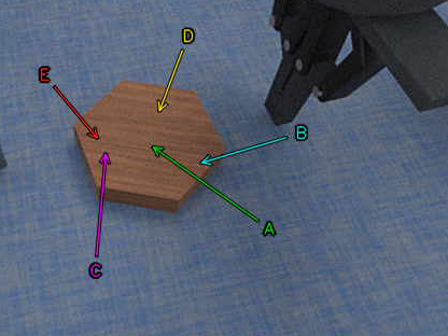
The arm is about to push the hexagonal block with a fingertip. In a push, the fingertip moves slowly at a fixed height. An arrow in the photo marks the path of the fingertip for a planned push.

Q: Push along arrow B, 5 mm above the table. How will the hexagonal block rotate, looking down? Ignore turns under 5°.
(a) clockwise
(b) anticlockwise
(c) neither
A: a
